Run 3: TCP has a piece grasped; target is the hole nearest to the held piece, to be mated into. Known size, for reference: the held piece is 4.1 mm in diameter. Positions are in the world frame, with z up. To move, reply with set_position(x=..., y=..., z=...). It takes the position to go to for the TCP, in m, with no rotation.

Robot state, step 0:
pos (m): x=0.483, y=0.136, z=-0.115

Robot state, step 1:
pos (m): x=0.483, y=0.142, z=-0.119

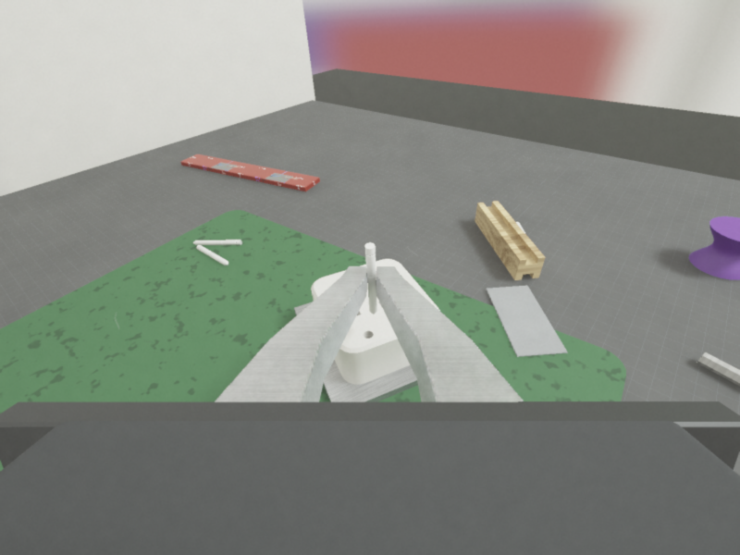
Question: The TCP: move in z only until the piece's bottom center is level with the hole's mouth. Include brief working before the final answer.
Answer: Now at x=0.483, y=0.142, z=-0.119
Move by x=0.000, y=0.000, z=-0.015
x: 0.483 + 0.000 = 0.483
y: 0.142 + 0.000 = 0.142
z: -0.119 - 0.015 = -0.134
So: set_position(x=0.483, y=0.142, z=-0.134)
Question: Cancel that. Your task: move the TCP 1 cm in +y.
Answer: set_position(x=0.483, y=0.152, z=-0.119)
